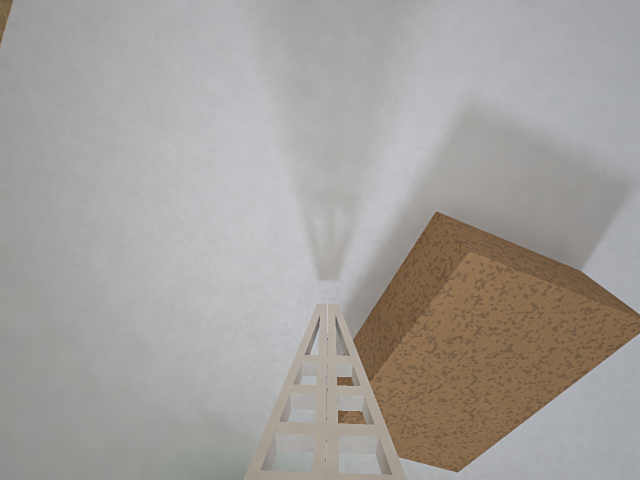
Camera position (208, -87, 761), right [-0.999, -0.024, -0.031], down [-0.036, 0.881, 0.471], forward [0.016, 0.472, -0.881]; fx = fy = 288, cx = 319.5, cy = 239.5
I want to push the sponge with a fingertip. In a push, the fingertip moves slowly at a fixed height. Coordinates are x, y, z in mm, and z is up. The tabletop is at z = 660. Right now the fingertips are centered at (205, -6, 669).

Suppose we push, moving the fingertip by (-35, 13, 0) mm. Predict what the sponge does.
It slides along with almost no turn.
